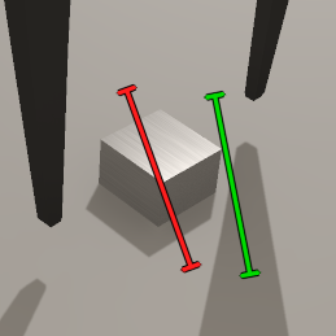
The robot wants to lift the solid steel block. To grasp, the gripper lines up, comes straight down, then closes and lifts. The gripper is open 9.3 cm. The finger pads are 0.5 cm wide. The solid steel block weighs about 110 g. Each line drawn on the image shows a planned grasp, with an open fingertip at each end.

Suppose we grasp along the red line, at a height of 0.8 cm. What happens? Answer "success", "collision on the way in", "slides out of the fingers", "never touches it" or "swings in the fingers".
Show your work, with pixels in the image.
Open fingertips: [126, 90] and [191, 266]
Way in: clear.
The fingers overlap it by 1.1 cm from their tips.
Width at the pads: 3.4 cm
Once gripped, the pads press on it about 20° from head-on.
Weight: about 110 g
Center of mass: [159, 166], 0.1 cm horizontally from the middle of where it's gripped
The pads can hold that.
Answer: success
